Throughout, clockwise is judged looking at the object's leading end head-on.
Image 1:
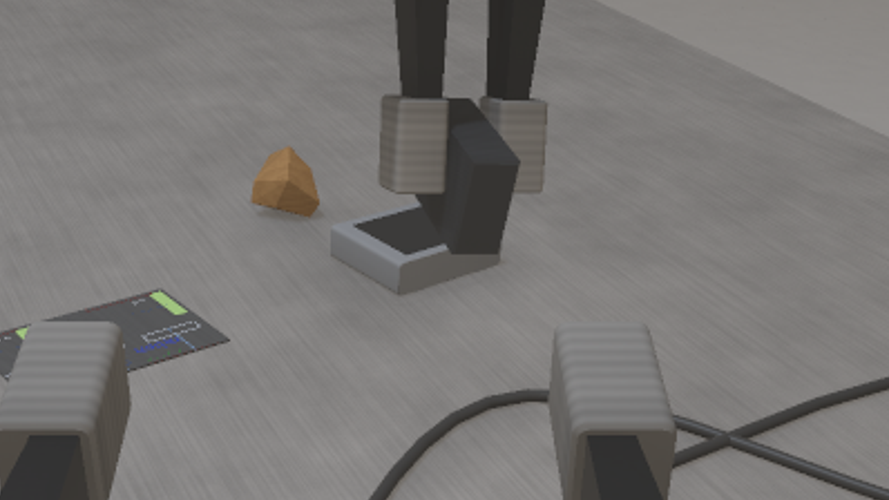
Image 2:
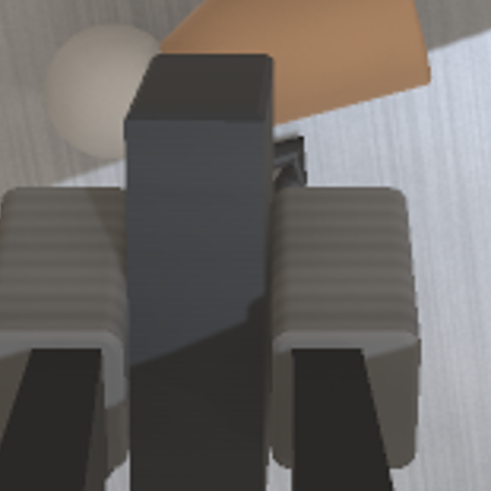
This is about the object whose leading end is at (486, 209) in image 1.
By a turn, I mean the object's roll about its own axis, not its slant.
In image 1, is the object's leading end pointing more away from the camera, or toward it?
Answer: Toward
